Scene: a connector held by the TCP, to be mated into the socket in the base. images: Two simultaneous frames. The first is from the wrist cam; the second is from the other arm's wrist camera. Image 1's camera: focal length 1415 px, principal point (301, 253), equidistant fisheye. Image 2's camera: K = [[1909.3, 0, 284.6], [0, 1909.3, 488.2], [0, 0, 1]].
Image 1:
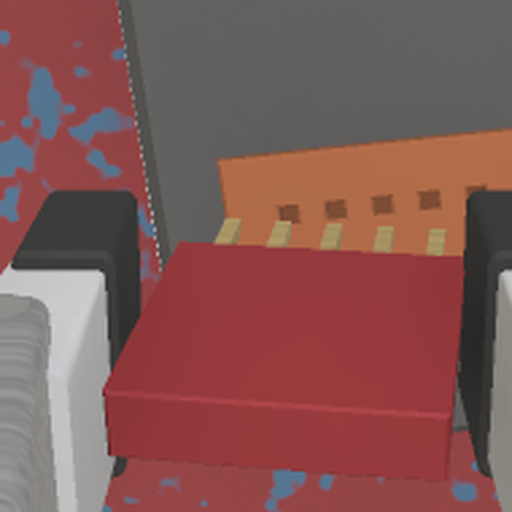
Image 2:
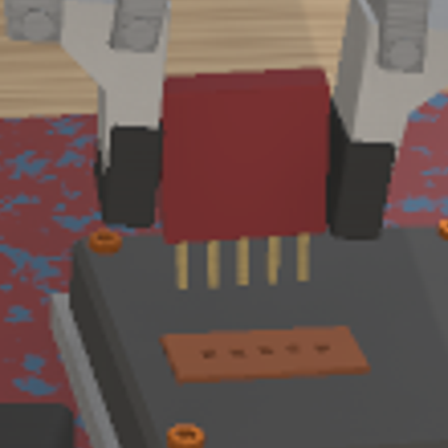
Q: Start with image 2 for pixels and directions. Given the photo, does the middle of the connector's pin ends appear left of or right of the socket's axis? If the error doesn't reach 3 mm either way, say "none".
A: Left
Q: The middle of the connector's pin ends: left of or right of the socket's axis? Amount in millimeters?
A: 5 mm left
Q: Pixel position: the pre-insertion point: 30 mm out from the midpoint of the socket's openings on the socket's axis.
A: (285, 193)
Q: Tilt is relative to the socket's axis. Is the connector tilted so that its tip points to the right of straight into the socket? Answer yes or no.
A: yes
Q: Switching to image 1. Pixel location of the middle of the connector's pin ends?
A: (334, 230)
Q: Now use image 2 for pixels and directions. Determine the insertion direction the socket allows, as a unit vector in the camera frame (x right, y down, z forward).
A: [-0.11, 0.81, 0.58]
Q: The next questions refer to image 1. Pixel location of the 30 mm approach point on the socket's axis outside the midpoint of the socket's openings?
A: (389, 319)
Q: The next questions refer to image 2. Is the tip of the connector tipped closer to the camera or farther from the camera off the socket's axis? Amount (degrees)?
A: 6 deg farther
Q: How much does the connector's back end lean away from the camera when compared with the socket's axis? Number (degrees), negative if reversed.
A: -6
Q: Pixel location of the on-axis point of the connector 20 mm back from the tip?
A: (242, 180)
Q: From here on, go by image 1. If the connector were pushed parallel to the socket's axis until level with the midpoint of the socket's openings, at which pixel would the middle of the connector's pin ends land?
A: (335, 191)
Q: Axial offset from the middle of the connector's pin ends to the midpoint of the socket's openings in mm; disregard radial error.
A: 12 mm
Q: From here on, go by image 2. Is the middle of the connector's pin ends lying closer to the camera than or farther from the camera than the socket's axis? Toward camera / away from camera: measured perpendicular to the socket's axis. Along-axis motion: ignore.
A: Farther
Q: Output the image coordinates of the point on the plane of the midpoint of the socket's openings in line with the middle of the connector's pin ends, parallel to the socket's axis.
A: (235, 344)
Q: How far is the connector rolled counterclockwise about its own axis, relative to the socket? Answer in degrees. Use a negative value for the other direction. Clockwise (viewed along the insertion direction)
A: -7
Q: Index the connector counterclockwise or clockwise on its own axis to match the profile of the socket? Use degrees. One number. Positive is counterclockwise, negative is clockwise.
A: 7
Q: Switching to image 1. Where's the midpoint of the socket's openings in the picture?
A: (382, 206)
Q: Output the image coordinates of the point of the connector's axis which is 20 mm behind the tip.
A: (306, 326)
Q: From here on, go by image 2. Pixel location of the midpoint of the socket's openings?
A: (265, 350)
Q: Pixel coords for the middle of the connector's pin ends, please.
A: (242, 282)
